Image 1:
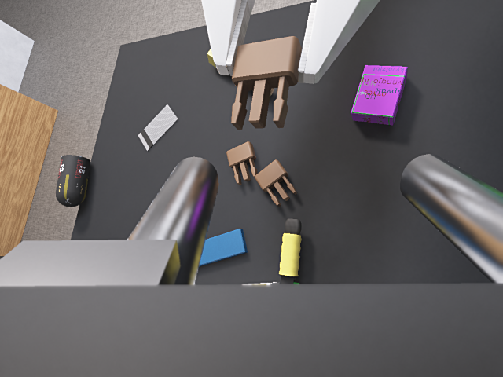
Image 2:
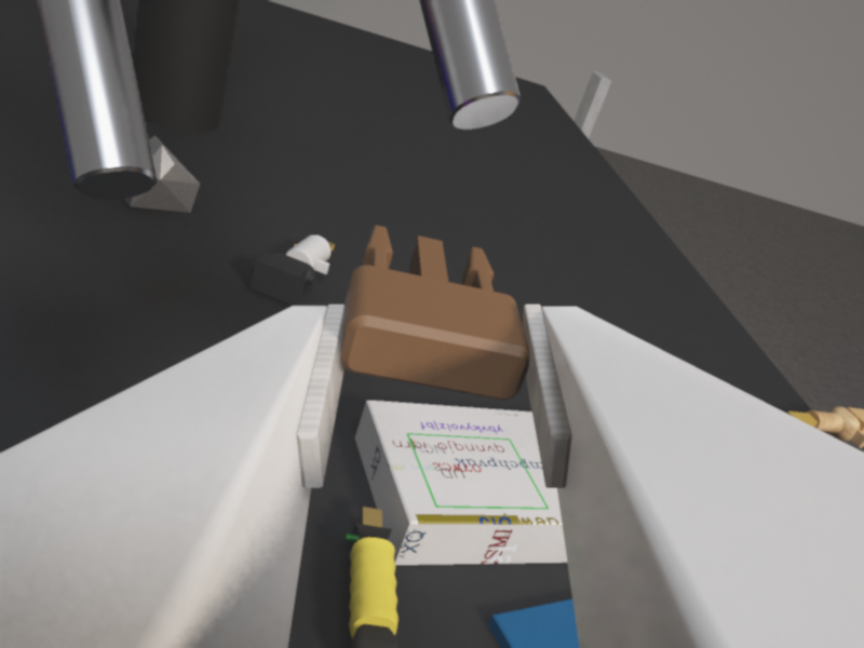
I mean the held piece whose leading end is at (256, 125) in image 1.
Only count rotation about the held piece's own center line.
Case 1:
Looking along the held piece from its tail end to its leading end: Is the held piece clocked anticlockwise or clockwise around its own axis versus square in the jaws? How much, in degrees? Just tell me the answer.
15° clockwise
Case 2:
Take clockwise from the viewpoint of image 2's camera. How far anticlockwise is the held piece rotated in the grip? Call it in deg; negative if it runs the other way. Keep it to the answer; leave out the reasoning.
-15
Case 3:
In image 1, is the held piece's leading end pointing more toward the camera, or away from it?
Toward
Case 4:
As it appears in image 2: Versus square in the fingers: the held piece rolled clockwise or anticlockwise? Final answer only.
Clockwise
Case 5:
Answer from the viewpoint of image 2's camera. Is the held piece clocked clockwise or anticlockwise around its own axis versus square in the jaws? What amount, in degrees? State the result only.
15° clockwise
